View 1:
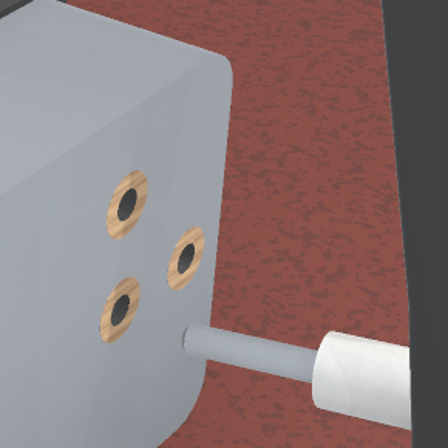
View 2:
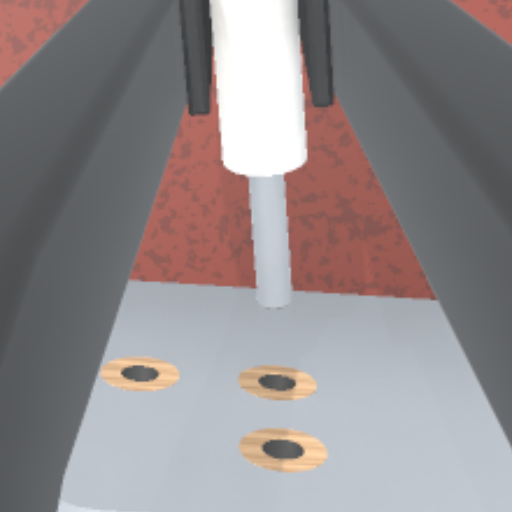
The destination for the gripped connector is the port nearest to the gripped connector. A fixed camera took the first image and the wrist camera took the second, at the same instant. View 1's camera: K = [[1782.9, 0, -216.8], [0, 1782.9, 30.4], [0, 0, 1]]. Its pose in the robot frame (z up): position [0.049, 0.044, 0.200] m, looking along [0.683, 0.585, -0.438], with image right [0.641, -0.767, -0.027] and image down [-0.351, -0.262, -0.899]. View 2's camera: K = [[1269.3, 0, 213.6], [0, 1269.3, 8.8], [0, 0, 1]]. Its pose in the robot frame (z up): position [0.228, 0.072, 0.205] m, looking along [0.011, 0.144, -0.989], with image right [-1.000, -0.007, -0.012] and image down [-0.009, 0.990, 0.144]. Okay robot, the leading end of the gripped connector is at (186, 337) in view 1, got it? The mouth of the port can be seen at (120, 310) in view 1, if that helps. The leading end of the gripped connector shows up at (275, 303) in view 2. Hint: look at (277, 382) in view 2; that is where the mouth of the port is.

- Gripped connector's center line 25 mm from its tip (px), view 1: (383, 382)
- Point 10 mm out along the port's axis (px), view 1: (187, 340)
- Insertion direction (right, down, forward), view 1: [-0.73, -0.28, 0.62]
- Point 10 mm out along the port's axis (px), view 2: (283, 300)
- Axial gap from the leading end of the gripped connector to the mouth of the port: 9 mm
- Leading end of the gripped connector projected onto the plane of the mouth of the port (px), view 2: (269, 380)
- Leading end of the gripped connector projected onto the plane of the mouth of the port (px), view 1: (123, 309)
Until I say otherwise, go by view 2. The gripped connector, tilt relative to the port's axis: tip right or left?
Right
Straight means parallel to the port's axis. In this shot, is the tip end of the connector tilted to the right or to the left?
It's tilted to the right.
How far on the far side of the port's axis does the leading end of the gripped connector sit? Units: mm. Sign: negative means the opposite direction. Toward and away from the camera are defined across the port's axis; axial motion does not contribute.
0
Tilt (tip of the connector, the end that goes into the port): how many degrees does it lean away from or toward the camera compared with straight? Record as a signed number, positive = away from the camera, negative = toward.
8°
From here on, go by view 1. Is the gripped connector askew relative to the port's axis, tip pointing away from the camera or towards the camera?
Towards
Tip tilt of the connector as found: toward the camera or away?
As found, the tip is tilted 2° toward the camera.
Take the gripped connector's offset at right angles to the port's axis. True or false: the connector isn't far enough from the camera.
False
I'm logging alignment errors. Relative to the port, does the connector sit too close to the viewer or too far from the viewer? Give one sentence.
It sits too far from the viewer.
